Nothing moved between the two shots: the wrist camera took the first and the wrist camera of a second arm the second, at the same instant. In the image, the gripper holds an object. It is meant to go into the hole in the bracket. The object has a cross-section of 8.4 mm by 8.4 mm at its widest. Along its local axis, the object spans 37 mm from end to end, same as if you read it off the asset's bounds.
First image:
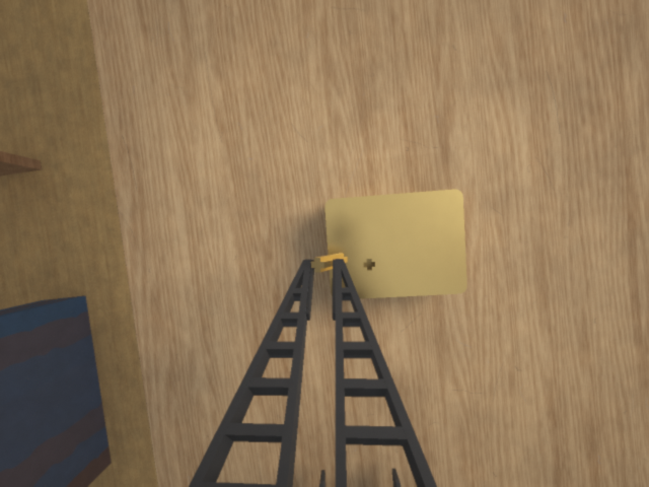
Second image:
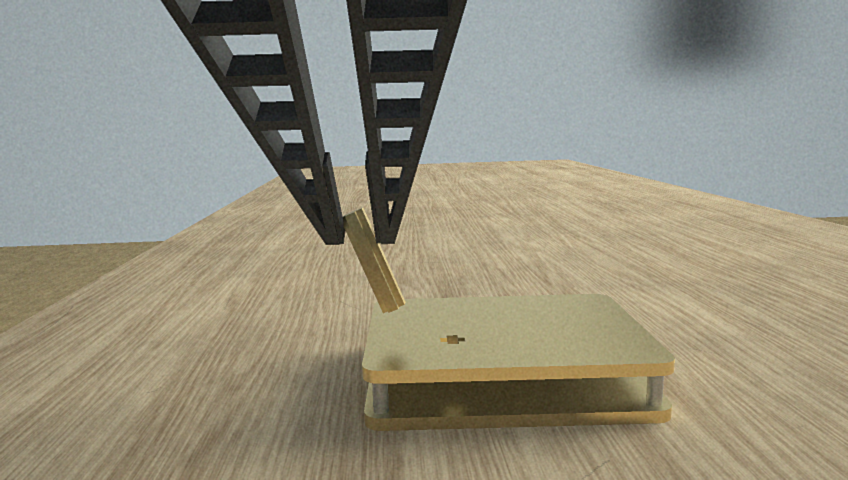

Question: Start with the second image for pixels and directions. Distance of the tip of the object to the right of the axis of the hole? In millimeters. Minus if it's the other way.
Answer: -20
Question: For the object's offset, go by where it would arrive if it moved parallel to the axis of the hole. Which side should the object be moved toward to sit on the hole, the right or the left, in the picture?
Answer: right
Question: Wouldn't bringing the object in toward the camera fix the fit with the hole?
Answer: Yes
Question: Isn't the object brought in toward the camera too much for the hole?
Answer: No
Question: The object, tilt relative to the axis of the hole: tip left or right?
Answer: right
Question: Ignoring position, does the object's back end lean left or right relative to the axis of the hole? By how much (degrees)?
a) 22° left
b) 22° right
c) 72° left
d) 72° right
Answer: a
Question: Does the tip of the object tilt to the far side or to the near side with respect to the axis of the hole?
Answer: near side
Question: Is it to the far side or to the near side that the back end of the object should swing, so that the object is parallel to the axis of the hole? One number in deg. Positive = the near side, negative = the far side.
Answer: +2
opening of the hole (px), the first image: [369, 264]
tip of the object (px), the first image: [341, 259]
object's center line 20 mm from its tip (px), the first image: [329, 262]
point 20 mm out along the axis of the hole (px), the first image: [372, 268]
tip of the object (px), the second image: [394, 307]
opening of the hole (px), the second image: [452, 339]
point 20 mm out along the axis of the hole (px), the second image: [451, 284]
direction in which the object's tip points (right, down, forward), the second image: [0.39, 0.91, 0.15]
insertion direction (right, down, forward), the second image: [0.03, 0.98, 0.20]
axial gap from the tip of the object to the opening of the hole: 10 mm
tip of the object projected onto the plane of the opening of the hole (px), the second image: [395, 334]
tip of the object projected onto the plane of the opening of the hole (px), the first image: [341, 257]
